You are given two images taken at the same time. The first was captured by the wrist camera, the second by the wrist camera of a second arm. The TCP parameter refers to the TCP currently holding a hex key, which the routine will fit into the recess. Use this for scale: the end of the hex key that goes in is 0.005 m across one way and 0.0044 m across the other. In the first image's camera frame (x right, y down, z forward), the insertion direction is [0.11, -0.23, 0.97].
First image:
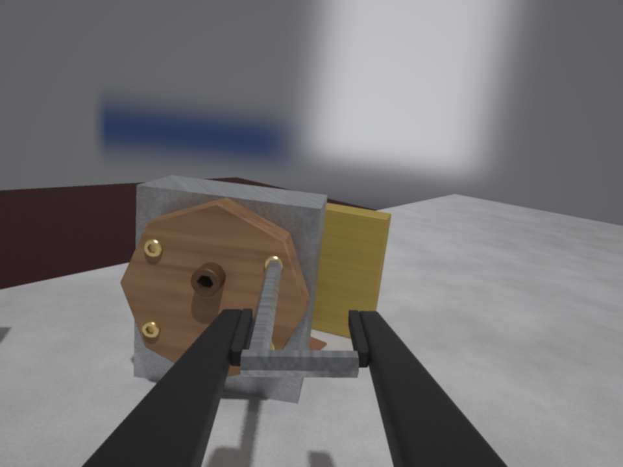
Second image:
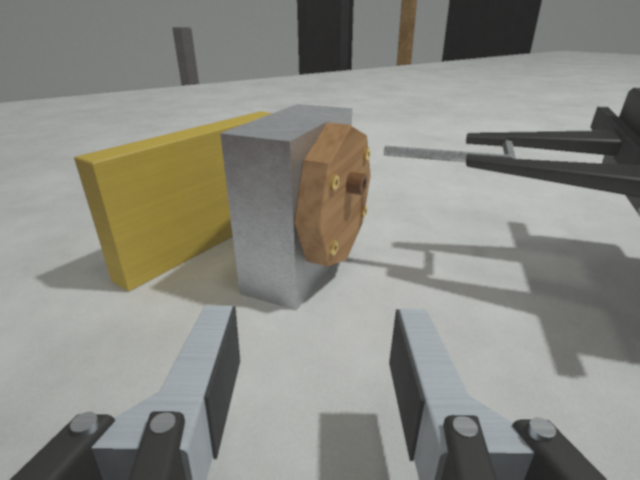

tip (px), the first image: [274, 266]
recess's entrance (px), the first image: [204, 282]
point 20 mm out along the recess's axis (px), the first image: [181, 307]
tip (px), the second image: [384, 150]
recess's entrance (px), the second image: [364, 184]
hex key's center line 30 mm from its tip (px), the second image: [449, 155]
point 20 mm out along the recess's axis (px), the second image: [408, 191]
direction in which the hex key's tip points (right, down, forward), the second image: [-0.96, -0.13, 0.25]
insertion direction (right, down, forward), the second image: [-0.91, -0.19, 0.36]
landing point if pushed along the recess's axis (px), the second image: [380, 150]
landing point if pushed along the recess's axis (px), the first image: [275, 264]
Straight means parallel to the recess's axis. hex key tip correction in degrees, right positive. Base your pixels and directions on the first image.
7
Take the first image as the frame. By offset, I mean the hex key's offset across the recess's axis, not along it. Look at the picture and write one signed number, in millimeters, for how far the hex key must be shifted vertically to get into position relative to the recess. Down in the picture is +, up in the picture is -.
+7.0 mm
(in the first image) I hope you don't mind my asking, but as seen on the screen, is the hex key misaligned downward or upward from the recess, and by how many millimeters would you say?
Upward, 7.0 mm
